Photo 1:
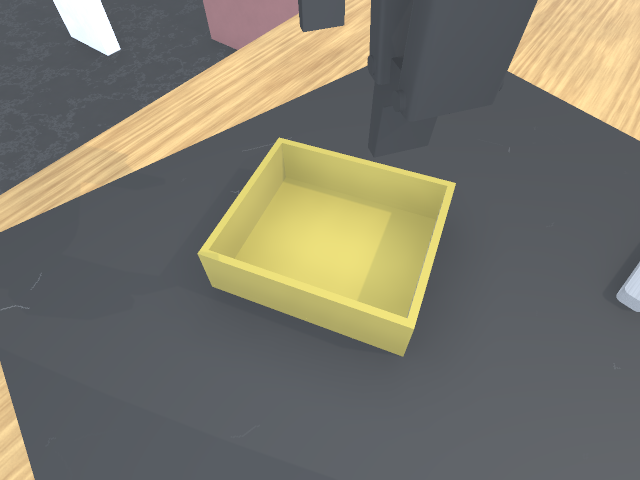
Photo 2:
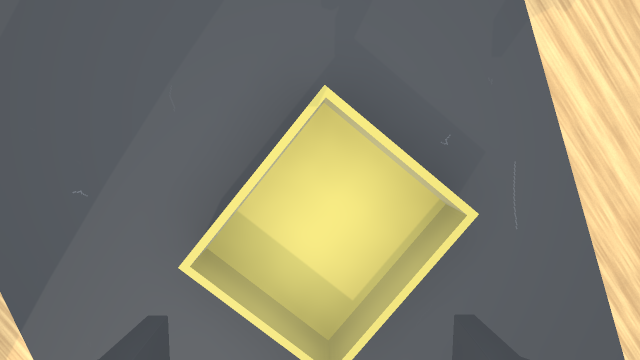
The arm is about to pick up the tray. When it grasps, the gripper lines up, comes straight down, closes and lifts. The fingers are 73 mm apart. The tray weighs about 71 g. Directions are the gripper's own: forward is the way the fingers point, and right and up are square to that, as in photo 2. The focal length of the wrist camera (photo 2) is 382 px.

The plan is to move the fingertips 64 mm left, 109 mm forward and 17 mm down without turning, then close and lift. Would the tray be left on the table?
No.

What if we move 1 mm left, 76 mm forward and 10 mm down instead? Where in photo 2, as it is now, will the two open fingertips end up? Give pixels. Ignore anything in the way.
[230, 277] and [389, 277]

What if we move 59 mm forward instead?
[222, 268] and [400, 267]

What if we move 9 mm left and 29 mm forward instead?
[173, 300] and [394, 299]

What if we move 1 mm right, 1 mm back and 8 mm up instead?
[169, 321] and [457, 319]
